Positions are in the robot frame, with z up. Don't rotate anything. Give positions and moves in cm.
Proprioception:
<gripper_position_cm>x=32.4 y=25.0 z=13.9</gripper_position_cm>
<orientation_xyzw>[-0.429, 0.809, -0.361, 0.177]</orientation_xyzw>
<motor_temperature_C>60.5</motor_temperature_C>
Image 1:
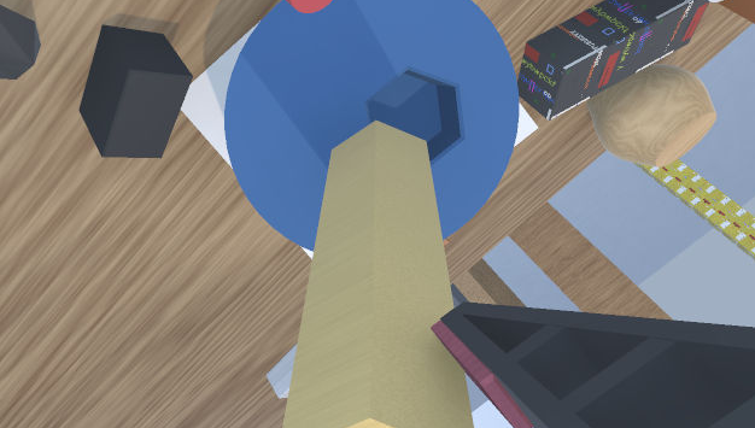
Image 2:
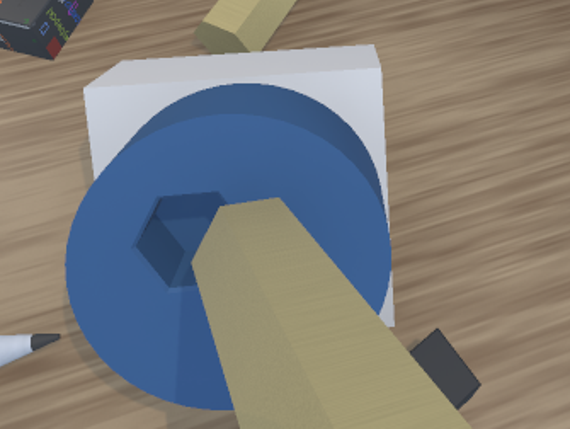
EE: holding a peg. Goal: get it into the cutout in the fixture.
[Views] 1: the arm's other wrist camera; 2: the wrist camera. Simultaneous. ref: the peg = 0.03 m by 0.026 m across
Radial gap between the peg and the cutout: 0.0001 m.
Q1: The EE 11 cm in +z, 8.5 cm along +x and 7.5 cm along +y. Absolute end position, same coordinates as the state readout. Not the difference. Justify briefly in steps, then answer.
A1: Now at x=32.4 y=25.0 z=13.9
Move by x=8.5 y=7.5 z=11.0
x: 32.4 + 8.5 = 40.9
y: 25.0 + 7.5 = 32.5
z: 13.9 + 11.0 = 24.9
=> x=40.9 y=32.5 z=24.9

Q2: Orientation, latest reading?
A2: [-0.429, 0.809, -0.361, 0.177]
